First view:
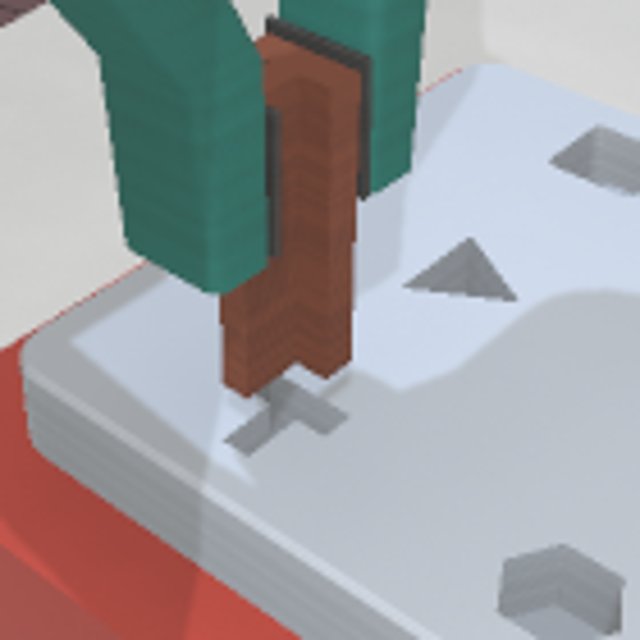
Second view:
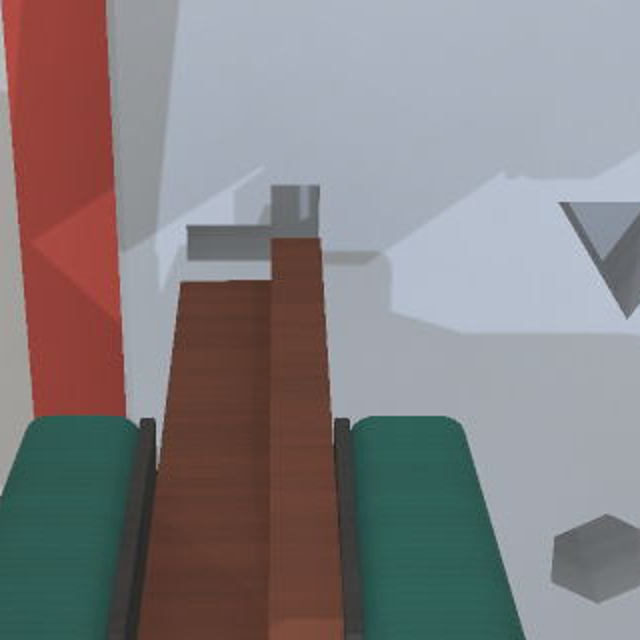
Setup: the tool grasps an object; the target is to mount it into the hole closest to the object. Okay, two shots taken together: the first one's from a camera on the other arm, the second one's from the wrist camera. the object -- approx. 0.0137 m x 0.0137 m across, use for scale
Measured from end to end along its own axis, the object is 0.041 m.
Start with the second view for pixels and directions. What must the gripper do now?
It's lined up and straight, so slide it straight in.
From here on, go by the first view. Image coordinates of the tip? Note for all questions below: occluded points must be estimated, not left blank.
[272, 364]
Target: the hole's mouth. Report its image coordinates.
[273, 419]
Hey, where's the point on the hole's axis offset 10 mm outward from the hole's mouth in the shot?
[272, 358]
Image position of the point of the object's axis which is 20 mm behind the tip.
[272, 230]
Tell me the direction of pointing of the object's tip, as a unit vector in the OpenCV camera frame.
[-0.02, 0.84, 0.54]
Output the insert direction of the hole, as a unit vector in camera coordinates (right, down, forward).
[-0.01, 0.84, 0.54]
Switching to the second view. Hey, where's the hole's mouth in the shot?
[253, 242]
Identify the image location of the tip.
[250, 298]
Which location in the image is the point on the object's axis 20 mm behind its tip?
[245, 455]
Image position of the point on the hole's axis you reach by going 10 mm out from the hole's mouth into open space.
[250, 304]
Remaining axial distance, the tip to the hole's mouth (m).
0.0090 m
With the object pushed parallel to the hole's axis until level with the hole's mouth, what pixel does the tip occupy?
[253, 243]
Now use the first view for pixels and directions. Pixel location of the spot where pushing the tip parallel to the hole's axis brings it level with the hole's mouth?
[273, 419]
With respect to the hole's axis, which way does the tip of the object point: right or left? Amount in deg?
0.3 deg left
